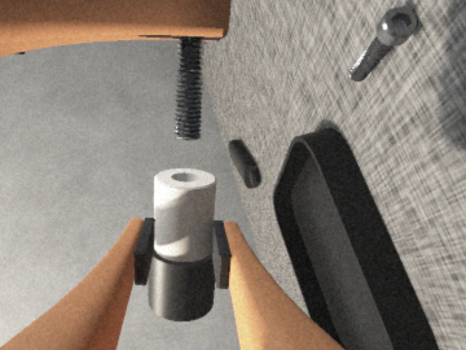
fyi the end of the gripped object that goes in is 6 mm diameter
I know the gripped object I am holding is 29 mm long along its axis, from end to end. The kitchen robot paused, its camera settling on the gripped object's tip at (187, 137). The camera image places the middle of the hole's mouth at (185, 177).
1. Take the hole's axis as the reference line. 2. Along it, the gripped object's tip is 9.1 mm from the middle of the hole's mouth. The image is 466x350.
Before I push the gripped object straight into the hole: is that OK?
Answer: Yes. It's lined up and straight, so slide it straight in.
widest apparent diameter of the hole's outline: 29 px
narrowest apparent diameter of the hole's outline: 9 px
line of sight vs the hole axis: 71.8°
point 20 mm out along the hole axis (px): (189, 84)
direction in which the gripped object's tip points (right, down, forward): [-0.03, 0.92, 0.38]
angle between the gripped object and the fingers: 89.1°
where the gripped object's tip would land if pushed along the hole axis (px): (185, 177)
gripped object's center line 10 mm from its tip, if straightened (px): (189, 89)
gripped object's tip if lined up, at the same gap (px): (187, 137)
